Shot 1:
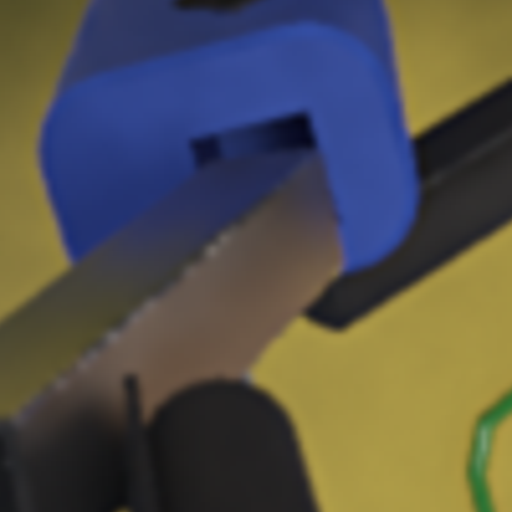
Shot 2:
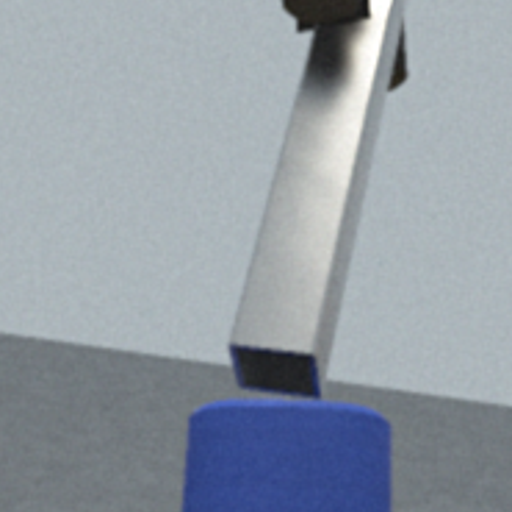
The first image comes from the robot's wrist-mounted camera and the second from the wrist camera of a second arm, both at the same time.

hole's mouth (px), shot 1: (264, 181)
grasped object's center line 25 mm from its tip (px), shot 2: (317, 200)
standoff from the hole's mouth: 6 mm
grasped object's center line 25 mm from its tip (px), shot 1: (179, 301)
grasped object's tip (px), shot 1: (274, 214)
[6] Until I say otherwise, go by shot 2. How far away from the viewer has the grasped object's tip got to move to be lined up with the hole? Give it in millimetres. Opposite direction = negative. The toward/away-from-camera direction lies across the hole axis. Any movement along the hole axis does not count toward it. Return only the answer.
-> +1
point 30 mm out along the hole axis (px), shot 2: (292, 184)
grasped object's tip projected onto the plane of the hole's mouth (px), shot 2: (272, 426)
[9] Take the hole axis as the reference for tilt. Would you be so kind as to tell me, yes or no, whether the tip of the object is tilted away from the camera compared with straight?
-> No
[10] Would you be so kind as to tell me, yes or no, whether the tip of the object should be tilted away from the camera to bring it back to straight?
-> Yes
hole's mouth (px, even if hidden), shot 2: (280, 427)
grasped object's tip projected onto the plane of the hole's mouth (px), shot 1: (275, 189)
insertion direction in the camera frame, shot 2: [-0.04, 0.94, -0.34]
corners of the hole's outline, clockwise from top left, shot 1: (187, 139), (308, 109), (341, 224), (222, 253)
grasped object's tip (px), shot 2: (275, 372)
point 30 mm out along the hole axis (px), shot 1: (258, 319)
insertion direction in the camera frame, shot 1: [0.13, -0.20, 0.97]
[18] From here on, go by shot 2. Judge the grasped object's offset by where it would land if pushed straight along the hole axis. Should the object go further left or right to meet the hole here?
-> right
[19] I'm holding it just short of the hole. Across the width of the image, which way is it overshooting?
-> To the left.
